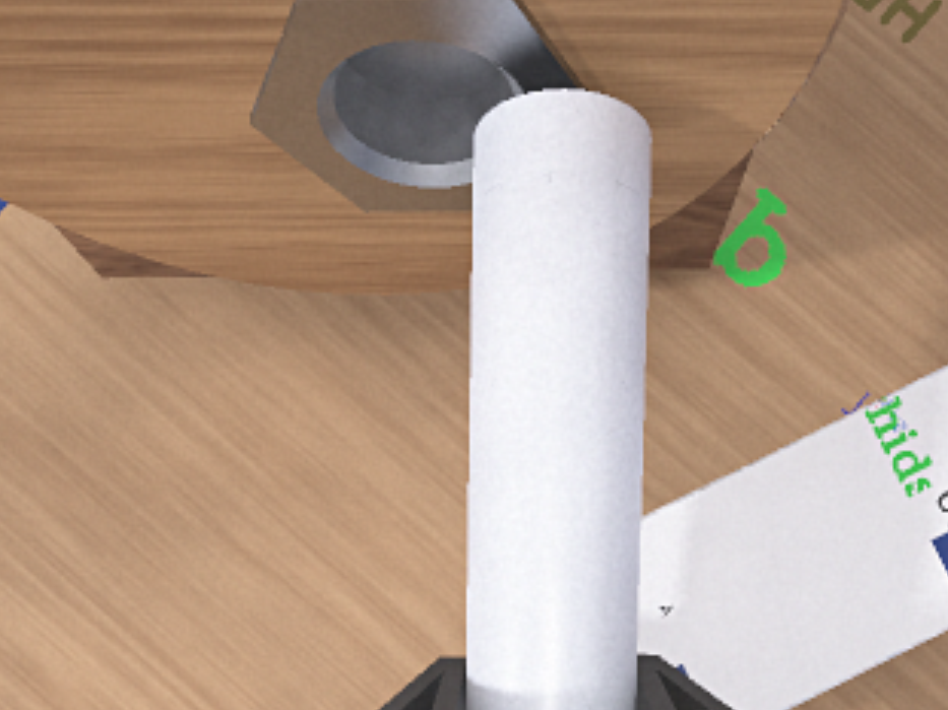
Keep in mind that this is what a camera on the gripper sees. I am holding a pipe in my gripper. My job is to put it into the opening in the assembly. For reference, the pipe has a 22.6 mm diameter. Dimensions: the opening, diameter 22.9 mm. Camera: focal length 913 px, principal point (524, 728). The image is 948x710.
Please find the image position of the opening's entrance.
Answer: (425, 122)

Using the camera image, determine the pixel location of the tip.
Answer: (562, 144)

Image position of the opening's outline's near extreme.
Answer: (417, 54)

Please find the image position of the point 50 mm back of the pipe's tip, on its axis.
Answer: (553, 541)

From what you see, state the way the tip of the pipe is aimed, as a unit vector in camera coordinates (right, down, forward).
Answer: [0.02, -1.00, -0.07]

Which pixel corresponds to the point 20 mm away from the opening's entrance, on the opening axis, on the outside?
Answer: (427, 278)

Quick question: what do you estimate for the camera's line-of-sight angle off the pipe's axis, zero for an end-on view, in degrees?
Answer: 61.4°

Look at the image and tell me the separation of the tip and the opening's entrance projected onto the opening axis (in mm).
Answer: 2.6 mm

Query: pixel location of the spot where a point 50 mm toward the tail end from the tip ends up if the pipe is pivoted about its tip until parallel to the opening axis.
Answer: (567, 535)

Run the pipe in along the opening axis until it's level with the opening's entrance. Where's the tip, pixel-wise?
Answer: (562, 124)

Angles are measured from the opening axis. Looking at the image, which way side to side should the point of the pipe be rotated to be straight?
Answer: Left

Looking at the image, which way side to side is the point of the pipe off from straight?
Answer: Right

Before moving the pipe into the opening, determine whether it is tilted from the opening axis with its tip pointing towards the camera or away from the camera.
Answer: Towards
